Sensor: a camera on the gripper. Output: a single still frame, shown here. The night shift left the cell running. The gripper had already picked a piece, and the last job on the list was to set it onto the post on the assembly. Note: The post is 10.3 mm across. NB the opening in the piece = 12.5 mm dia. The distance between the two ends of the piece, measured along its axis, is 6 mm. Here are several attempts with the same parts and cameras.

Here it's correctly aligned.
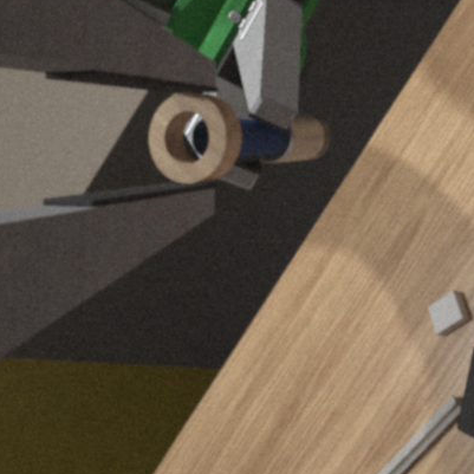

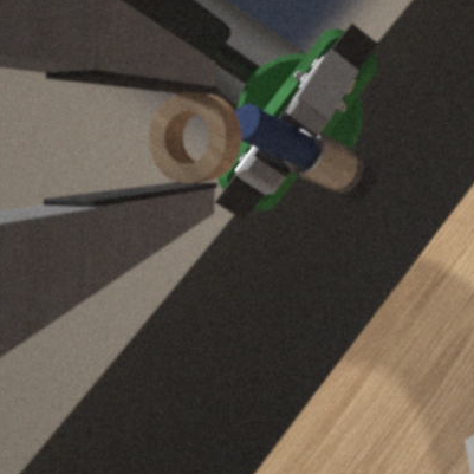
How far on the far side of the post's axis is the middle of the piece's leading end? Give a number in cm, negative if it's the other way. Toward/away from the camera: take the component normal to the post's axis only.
-0.3
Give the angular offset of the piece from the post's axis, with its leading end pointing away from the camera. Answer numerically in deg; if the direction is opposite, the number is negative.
15
